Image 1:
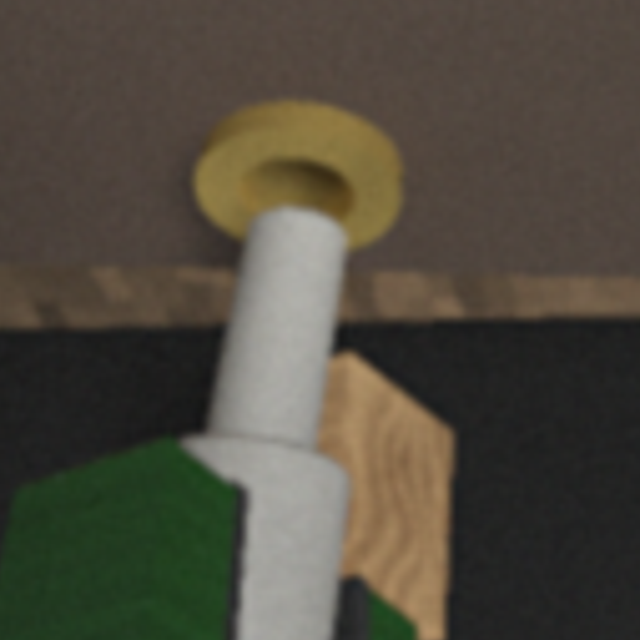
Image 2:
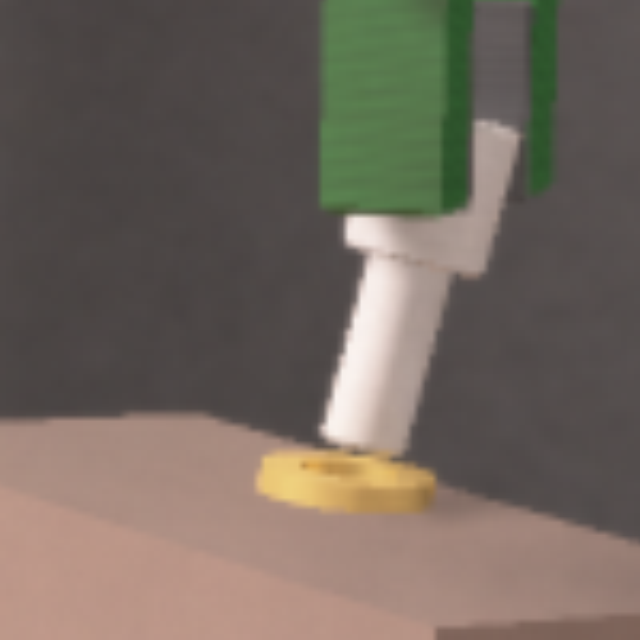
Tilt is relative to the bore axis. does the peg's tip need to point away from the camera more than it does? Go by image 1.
yes
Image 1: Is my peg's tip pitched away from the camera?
No.
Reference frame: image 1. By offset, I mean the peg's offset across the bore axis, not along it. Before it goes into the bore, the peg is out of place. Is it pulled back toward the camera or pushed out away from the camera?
Pushed out
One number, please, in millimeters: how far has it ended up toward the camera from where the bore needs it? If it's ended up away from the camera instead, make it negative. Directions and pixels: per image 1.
-2 mm
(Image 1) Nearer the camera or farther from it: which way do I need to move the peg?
Nearer the camera.
